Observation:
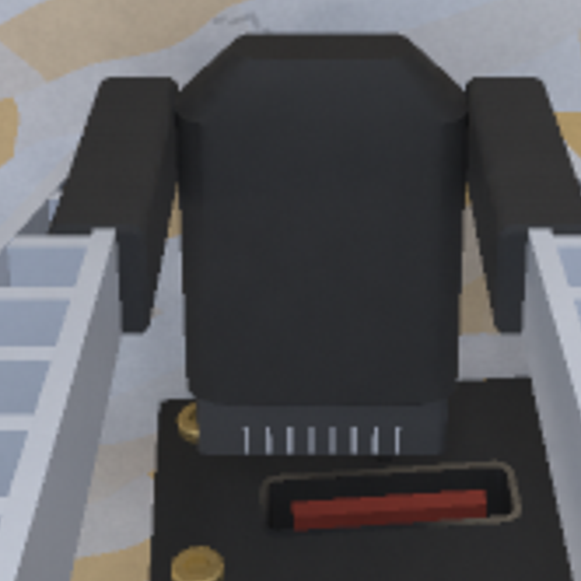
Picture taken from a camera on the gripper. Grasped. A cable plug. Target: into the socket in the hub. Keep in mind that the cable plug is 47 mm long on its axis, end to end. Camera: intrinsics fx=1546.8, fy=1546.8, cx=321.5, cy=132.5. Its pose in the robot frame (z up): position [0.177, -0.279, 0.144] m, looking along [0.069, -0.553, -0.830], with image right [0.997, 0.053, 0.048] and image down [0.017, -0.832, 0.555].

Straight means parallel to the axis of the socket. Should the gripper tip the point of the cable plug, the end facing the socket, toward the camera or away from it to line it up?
Away from it
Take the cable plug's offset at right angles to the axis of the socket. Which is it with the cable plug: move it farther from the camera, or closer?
Move it closer to the camera, 2 mm.
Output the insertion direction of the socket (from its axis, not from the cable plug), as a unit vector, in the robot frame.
[0.10, -1.00, 0.00]
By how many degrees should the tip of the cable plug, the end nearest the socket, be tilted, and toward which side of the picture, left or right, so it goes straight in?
3° to the right
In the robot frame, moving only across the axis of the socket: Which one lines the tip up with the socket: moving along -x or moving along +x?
+x
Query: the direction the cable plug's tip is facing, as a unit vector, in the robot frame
[0.04, -0.98, 0.17]
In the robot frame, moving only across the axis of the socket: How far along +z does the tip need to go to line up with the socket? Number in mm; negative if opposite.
3
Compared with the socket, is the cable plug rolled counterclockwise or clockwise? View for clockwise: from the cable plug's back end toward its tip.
clockwise
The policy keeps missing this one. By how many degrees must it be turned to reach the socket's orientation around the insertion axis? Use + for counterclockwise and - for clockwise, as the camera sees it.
3°
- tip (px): [322, 436]
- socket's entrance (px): [389, 498]
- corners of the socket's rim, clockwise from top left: [266, 481], [505, 465], [515, 515], [268, 532]
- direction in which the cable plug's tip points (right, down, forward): [0.00, 0.91, 0.40]
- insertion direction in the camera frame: [0.04, 0.83, 0.56]
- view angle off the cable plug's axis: 55°
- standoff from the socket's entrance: 8 mm
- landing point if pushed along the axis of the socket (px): [324, 486]
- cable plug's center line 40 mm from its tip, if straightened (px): [304, 146]
